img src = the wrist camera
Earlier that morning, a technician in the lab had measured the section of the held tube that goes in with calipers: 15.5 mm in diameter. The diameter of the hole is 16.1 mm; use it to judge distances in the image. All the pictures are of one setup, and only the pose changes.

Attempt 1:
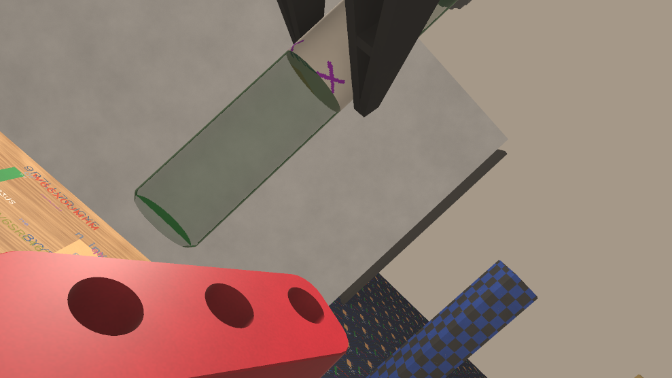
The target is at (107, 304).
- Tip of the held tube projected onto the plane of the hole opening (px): (95, 315)
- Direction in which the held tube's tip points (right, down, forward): [-0.72, 0.69, -0.07]

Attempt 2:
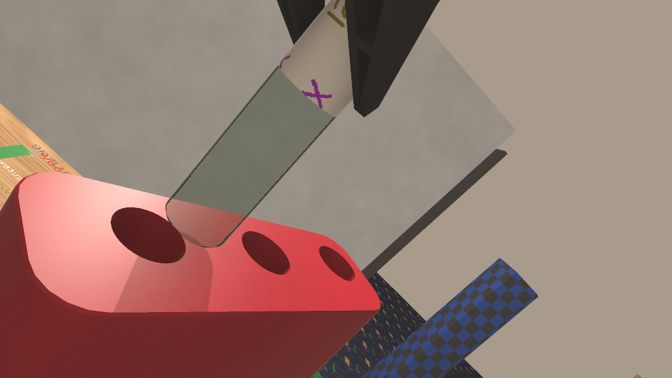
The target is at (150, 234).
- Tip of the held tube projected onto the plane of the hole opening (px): (186, 234)
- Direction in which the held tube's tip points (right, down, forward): [-0.67, 0.70, 0.25]

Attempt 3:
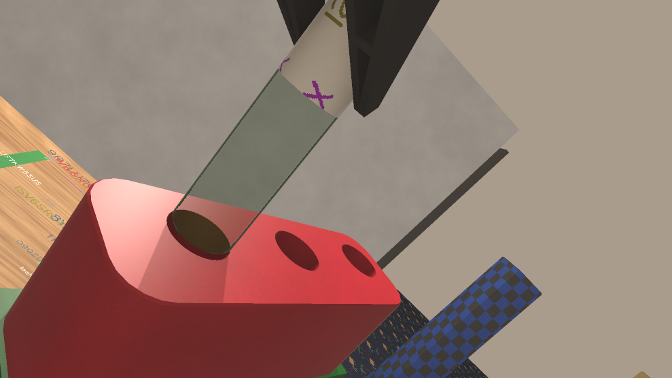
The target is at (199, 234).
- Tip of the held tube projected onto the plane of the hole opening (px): (199, 234)
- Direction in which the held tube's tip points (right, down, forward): [-0.63, 0.73, 0.25]

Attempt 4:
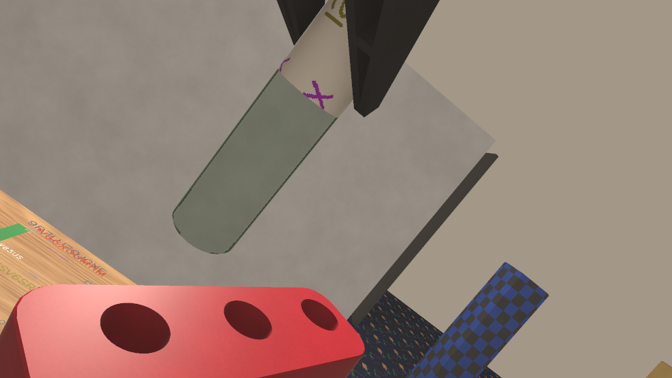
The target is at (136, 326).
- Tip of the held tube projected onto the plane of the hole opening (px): (147, 323)
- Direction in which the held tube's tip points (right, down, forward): [-0.63, 0.73, 0.25]

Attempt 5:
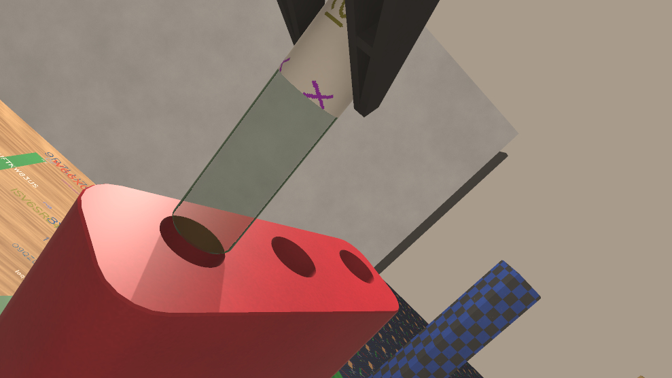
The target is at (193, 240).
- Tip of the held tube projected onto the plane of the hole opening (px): (197, 237)
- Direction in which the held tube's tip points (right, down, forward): [-0.63, 0.73, 0.25]

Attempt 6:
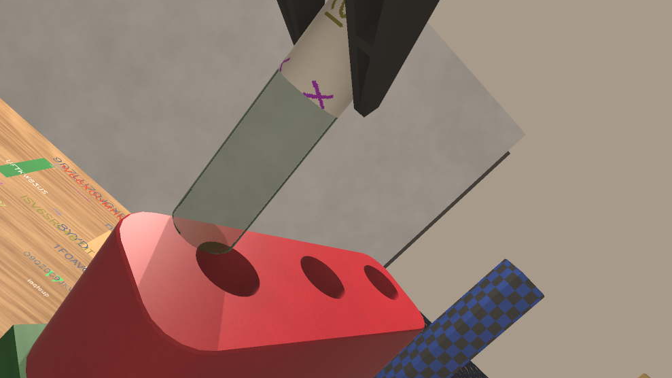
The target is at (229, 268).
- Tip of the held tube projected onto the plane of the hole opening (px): (201, 232)
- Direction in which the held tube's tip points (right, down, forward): [-0.63, 0.73, 0.25]

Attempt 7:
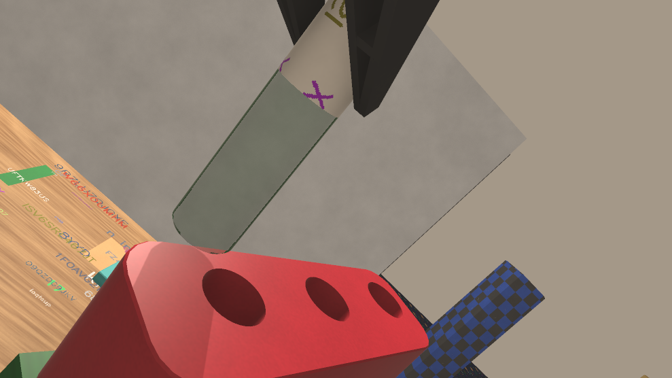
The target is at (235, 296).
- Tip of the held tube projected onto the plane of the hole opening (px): (192, 243)
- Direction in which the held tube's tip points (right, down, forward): [-0.63, 0.73, 0.25]

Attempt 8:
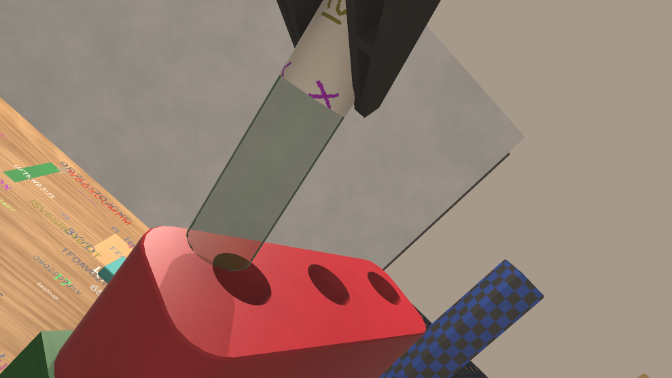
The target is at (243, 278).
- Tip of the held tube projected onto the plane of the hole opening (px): (208, 261)
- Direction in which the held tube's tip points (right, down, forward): [-0.54, 0.81, 0.20]
